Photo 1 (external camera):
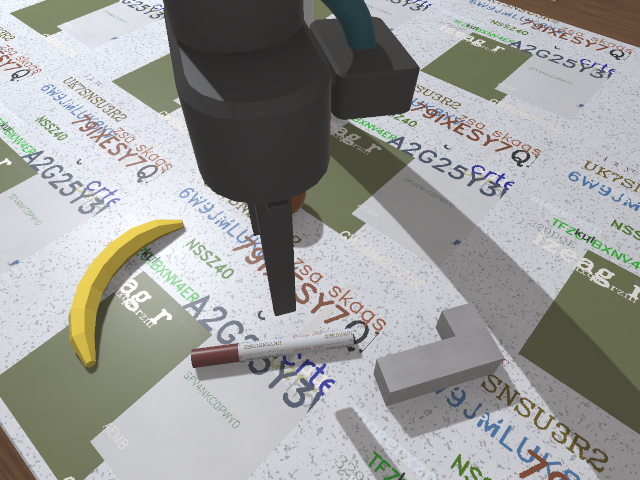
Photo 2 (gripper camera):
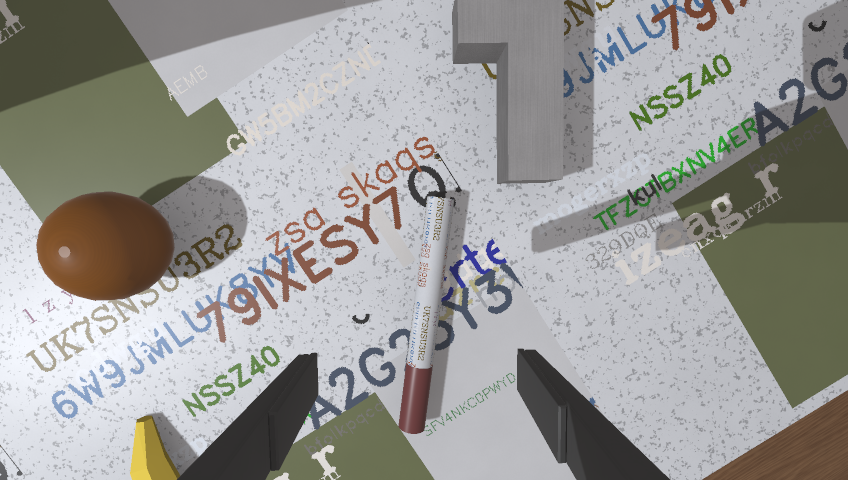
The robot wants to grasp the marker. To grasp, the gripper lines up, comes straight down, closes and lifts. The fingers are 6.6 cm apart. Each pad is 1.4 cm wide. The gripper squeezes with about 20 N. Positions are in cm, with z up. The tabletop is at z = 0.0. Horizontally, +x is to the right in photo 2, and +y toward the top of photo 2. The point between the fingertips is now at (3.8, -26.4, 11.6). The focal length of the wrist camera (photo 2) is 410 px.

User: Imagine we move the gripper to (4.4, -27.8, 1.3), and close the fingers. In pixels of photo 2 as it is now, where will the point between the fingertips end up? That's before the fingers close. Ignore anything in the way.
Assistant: (428, 325)

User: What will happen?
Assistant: It slips out of the fingers as they lift.

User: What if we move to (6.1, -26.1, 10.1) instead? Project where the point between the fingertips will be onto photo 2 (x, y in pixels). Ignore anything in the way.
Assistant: (482, 347)

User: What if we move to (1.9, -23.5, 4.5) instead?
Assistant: (380, 258)

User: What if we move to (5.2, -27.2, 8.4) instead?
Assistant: (453, 358)

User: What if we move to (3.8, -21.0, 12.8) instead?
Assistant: (418, 208)
